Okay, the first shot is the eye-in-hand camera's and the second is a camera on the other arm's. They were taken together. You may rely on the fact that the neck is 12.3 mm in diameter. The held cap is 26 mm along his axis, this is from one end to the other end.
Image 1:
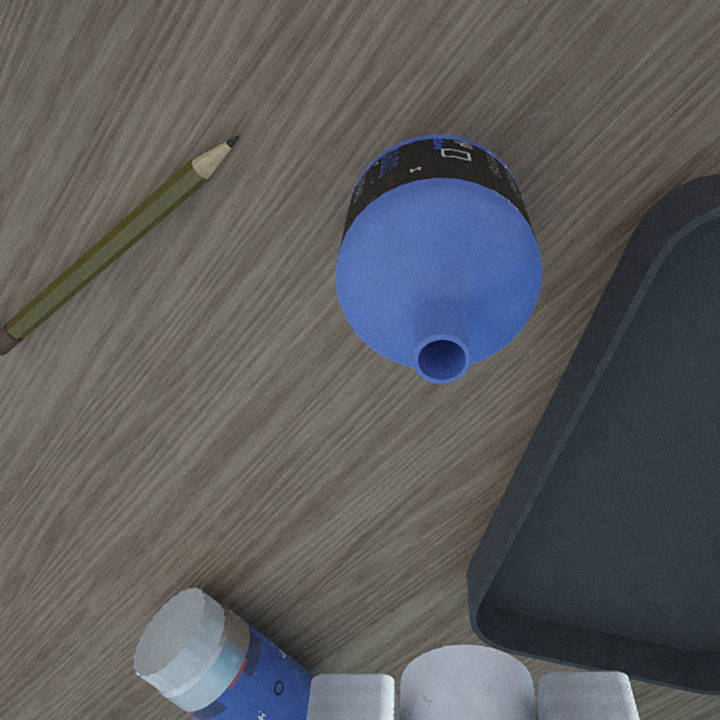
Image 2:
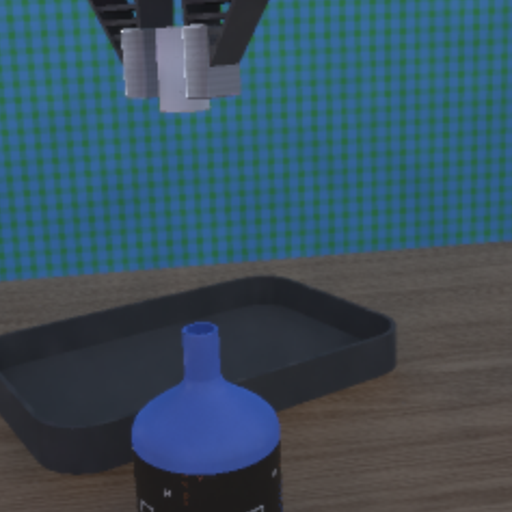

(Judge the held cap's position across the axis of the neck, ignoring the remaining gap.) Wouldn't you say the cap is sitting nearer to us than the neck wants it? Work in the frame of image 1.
Yes

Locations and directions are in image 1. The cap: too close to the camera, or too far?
Too close

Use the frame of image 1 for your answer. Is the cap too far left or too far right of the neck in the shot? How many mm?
Right, 0.8 mm

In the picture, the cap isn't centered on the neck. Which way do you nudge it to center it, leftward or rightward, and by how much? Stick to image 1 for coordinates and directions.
Leftward, 0.8 mm

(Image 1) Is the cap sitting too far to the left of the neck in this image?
No
